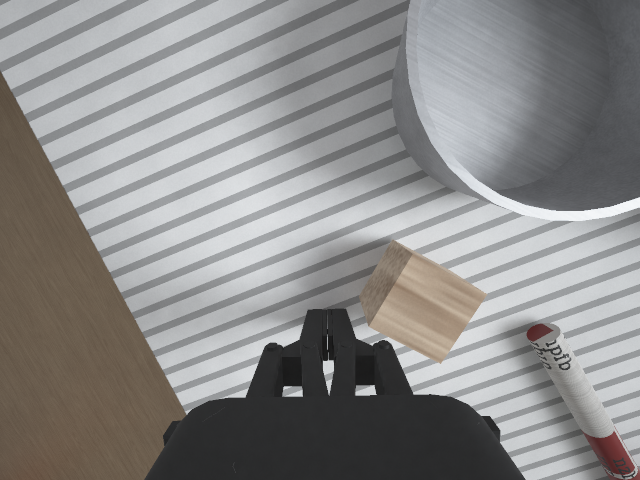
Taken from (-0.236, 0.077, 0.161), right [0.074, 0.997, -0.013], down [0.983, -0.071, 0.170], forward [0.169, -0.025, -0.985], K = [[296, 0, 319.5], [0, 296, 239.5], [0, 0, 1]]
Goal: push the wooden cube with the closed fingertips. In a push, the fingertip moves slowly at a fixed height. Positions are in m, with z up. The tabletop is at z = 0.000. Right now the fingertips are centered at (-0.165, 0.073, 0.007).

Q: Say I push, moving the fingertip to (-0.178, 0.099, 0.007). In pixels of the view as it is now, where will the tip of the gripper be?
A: (373, 293)

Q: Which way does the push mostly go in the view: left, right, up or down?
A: right

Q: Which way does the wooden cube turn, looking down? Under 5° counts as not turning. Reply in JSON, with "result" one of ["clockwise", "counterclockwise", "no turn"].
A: {"result": "clockwise"}
